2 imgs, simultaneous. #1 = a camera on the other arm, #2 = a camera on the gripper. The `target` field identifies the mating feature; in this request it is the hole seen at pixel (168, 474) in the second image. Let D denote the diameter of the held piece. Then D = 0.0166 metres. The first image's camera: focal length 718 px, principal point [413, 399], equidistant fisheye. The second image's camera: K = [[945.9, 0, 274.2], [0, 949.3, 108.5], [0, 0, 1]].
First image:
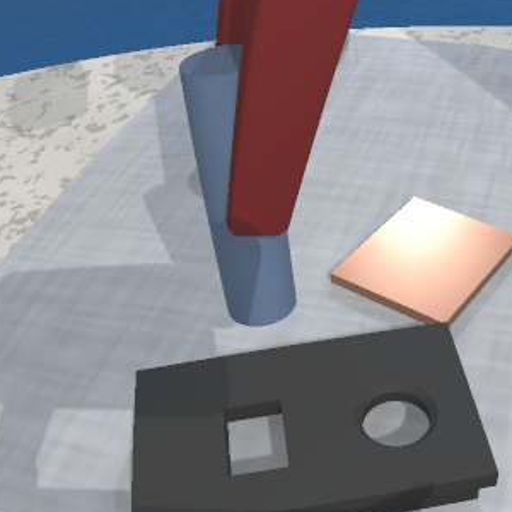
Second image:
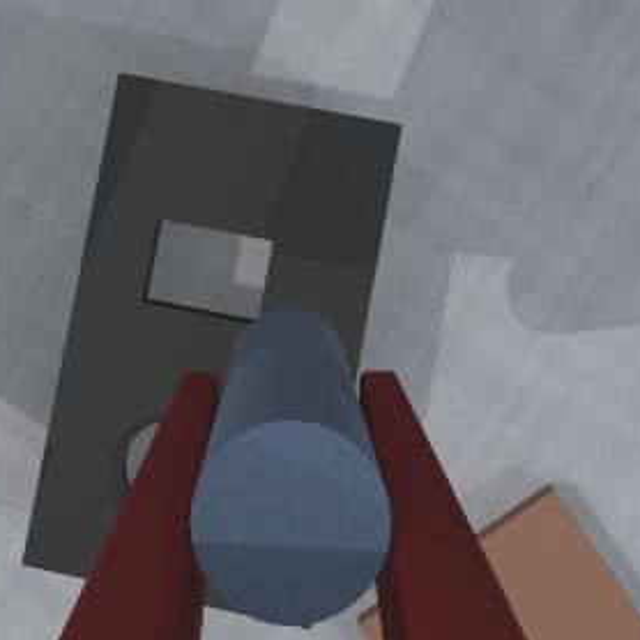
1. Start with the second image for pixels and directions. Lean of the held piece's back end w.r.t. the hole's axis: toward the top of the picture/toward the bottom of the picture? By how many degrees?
down, 1 degree
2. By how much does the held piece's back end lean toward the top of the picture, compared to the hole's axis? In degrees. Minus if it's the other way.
-1
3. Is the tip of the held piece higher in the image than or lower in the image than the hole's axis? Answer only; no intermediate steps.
higher
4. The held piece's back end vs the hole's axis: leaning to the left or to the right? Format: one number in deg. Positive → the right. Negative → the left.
+3
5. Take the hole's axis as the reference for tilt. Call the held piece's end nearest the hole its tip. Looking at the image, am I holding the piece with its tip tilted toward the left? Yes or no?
Yes
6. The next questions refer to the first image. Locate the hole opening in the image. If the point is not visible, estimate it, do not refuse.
[396, 413]
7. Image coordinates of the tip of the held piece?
[261, 303]
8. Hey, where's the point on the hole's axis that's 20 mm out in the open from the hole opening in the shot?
[395, 360]
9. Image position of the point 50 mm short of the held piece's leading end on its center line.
[229, 110]
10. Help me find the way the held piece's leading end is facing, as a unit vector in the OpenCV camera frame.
[0.00, 0.67, 0.75]
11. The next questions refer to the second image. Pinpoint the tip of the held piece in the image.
[288, 364]
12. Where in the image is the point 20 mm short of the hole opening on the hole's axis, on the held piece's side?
[146, 516]
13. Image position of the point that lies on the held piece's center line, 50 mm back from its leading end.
[290, 478]
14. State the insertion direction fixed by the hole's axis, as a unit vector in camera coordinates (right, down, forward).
[0.06, 0.07, 1.00]
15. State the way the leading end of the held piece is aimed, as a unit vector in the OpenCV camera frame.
[0.01, 0.06, 1.00]
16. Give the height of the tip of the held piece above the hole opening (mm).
27.8 mm
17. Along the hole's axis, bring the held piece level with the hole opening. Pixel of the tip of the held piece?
[295, 332]
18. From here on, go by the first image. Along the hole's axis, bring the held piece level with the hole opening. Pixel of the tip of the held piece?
[277, 379]
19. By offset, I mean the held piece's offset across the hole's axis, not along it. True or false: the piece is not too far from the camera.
False
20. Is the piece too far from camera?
Yes
